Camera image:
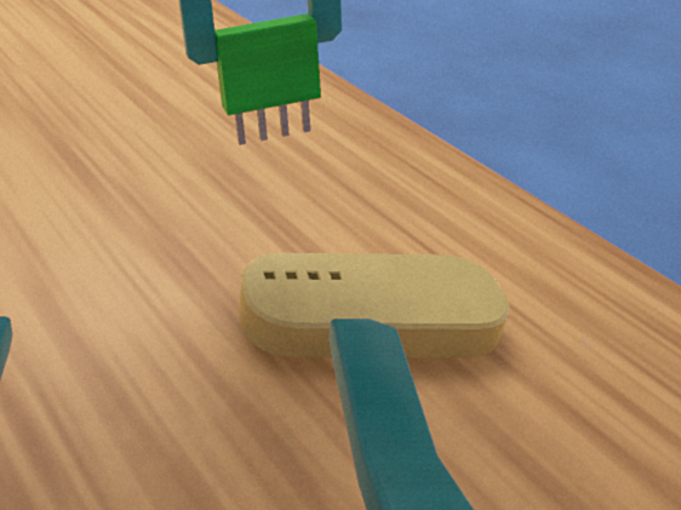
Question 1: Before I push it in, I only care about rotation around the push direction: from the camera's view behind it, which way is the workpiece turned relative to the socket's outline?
Counterclockwise
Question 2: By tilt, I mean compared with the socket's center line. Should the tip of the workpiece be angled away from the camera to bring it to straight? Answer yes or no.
yes
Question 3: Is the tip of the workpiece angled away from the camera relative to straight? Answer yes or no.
no
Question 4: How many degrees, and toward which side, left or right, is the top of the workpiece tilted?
12 degrees, left
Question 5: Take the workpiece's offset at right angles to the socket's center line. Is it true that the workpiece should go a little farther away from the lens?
No
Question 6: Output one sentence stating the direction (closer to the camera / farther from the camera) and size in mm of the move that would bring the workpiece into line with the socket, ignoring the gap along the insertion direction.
Move it 15.1 mm closer to the camera.
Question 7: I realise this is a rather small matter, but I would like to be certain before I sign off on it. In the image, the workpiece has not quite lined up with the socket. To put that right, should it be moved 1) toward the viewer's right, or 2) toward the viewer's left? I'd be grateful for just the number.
1
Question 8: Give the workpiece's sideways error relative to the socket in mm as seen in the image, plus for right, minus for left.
-11.1 mm
